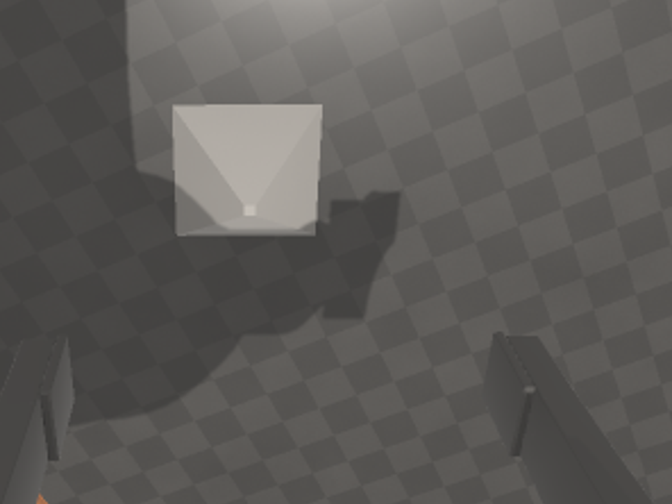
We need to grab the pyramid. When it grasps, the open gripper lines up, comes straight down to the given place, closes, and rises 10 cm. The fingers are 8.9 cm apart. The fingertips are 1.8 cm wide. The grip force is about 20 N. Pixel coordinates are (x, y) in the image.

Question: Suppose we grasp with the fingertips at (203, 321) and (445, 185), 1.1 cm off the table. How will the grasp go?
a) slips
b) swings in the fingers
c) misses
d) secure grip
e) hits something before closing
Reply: c
